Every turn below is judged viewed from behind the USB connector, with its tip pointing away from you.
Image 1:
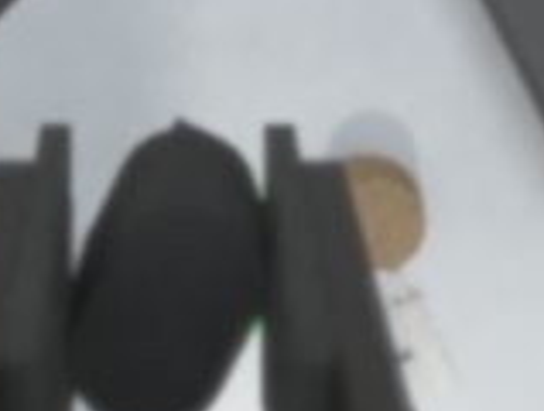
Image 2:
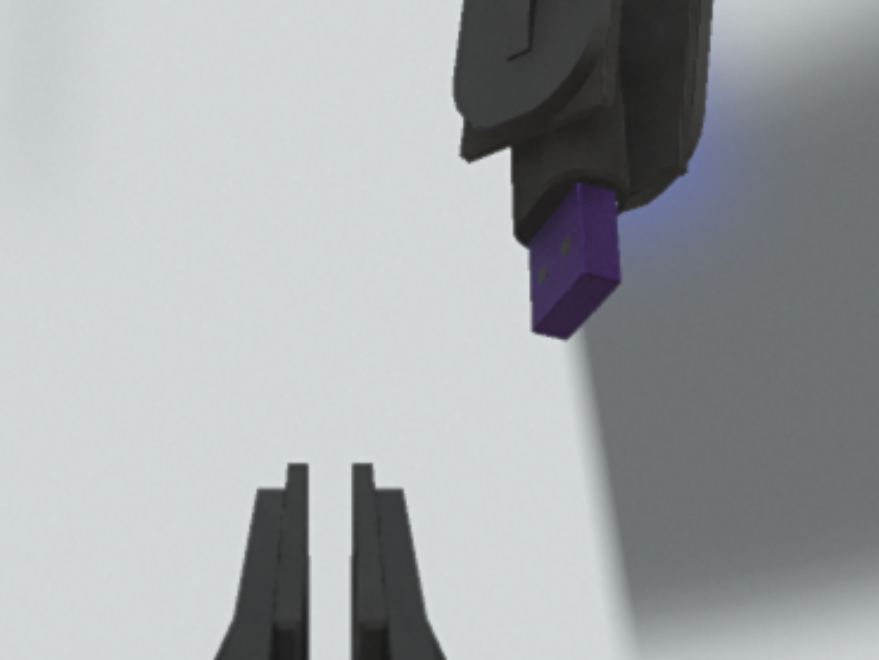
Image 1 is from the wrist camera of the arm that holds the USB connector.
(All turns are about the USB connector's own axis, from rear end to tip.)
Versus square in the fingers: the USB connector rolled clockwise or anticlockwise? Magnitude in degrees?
clockwise, 26°
